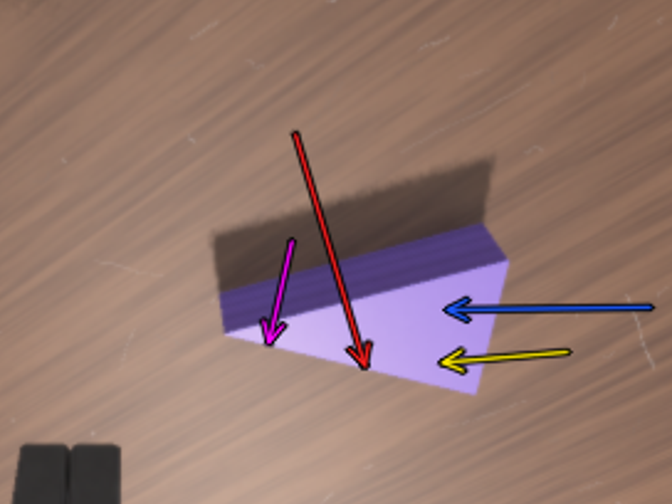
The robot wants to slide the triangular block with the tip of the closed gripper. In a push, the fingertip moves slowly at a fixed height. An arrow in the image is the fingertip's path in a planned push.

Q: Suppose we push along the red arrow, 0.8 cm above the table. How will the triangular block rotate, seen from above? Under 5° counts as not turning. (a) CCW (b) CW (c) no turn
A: a
